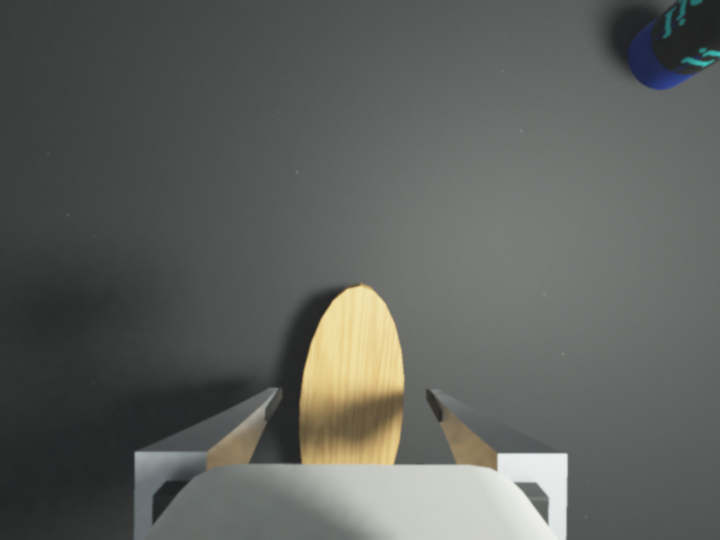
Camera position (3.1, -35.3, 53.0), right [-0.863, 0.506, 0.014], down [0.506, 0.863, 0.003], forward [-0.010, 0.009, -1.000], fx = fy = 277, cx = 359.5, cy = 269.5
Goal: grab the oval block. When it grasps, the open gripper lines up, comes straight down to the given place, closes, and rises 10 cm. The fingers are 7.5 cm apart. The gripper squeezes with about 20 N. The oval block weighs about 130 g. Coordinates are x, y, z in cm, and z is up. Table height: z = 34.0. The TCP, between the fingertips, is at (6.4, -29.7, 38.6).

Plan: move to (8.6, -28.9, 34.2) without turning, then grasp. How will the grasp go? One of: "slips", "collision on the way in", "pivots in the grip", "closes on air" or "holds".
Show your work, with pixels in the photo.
Open fingertips: (278, 391) and (389, 392)
Their height above the table: 0.2 cm
Way in: a finger hits the oval block at (397, 422).
Answer: collision on the way in
